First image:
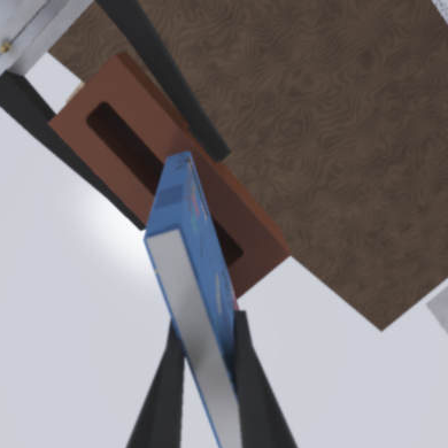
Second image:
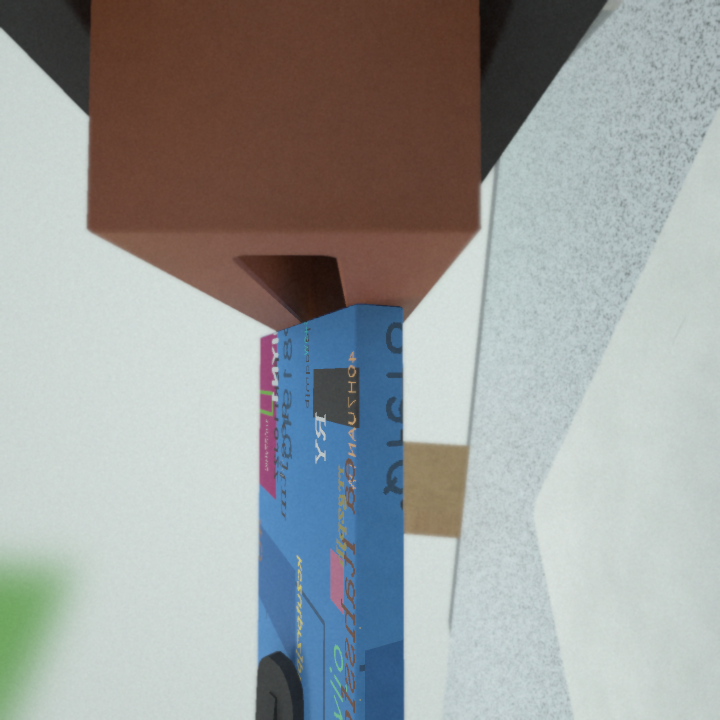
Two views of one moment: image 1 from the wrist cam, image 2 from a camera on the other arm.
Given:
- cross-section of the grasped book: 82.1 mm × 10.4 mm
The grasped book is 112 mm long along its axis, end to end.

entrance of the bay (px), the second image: (317, 309)
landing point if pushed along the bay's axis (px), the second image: (311, 325)
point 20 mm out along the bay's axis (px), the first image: (165, 201)
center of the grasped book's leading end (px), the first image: (207, 248)
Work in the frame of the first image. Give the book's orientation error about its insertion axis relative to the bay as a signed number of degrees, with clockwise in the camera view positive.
24.9°
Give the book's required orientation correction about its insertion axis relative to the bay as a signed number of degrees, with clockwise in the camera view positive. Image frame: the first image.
-24.9°
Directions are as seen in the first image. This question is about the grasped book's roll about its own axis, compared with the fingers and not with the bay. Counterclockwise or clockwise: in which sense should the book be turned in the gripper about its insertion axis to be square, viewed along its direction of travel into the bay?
Clockwise
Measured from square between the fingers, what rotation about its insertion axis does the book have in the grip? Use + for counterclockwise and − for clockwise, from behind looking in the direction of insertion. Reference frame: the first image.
16.2°
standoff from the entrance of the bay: 0.2 mm
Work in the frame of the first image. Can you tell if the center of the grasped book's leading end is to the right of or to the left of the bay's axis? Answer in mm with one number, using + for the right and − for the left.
+16.3
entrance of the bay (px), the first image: (167, 189)
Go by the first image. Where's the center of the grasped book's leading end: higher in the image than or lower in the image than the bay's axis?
lower
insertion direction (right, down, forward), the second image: [0.00, -1.00, 0.04]
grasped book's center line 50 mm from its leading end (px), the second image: (310, 513)
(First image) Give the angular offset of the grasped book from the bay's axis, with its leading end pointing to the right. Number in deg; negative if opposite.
0.0
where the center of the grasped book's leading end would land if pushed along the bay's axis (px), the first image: (207, 247)
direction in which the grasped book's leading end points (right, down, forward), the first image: [-0.02, -0.44, 0.90]
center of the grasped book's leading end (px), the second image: (311, 326)
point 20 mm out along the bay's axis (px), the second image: (317, 407)
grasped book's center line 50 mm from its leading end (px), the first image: (208, 290)
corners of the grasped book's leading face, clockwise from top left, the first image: (165, 157), (189, 149), (245, 328), (223, 334)
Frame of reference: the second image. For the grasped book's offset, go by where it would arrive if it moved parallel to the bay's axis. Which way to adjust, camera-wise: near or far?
Near.
